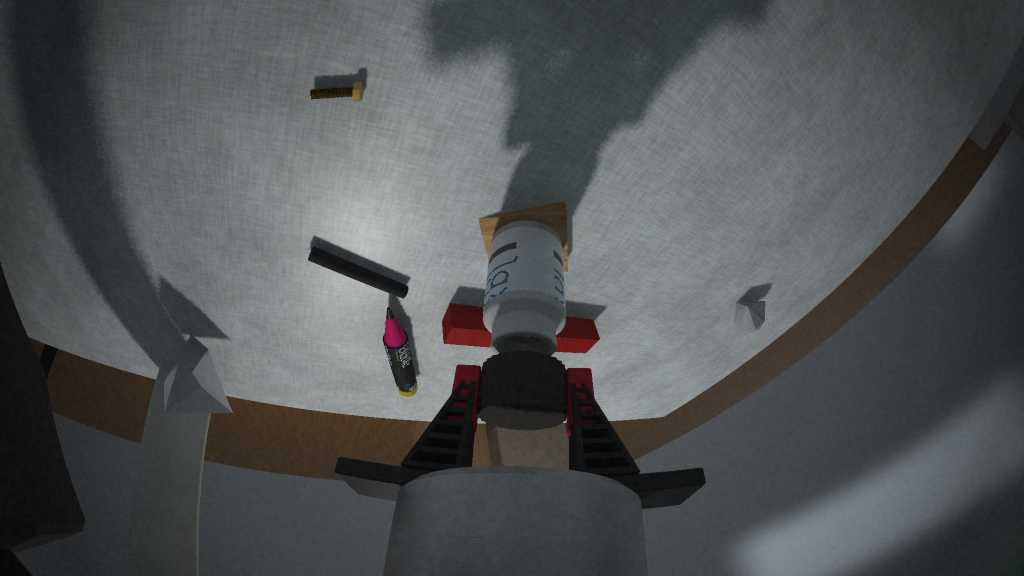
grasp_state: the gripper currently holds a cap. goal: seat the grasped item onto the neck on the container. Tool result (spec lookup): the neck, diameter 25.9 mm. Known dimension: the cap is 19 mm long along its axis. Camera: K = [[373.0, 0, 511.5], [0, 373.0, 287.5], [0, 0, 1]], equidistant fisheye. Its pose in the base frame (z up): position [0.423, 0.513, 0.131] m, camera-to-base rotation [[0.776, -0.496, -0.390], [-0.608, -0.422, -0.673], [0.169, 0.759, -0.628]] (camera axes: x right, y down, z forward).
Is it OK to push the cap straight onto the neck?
Yes. It's lined up and straight, so push it straight on.
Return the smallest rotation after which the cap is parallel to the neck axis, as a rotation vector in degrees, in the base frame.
[0, 1, 0]
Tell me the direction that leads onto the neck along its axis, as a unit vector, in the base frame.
[0.18, -0.11, -0.98]
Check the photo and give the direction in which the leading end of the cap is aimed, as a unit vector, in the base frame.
[0.19, -0.11, -0.97]
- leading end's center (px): [524, 370]
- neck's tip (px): [523, 349]
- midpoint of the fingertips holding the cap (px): [523, 373]
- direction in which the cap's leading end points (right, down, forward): [0.05, -0.79, 0.61]
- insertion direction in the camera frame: [0.04, -0.79, 0.62]
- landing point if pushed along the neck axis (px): [524, 349]
